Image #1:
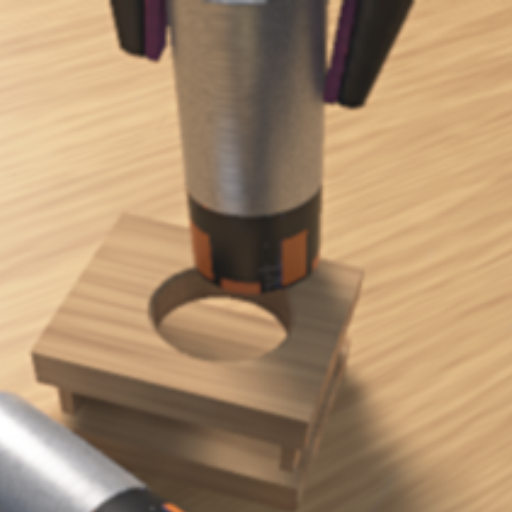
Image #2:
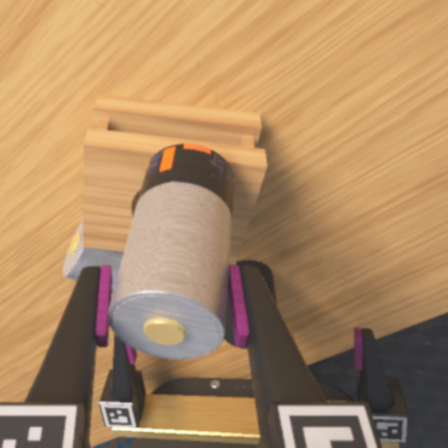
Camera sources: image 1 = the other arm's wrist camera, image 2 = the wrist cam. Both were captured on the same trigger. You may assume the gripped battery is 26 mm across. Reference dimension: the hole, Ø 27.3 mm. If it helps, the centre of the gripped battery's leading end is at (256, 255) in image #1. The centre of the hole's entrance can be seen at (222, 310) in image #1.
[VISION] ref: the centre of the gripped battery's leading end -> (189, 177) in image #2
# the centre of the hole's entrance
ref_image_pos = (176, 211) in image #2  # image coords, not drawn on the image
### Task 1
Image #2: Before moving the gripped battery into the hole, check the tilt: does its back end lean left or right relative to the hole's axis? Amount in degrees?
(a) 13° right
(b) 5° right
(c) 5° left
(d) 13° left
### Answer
c
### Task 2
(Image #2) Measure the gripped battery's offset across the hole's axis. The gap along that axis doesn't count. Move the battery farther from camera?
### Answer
Yes
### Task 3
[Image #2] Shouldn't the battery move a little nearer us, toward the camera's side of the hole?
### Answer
No
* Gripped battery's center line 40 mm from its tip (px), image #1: (249, 37)
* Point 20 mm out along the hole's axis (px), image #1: (224, 216)
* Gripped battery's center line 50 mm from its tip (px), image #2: (164, 328)
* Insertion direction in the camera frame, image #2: [0.08, -0.65, 0.76]
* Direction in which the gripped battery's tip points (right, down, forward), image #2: [0.17, -0.63, 0.76]
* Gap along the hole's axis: 1.7 mm
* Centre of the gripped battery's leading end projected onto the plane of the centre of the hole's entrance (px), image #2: (189, 173)
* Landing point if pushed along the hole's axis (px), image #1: (256, 262)
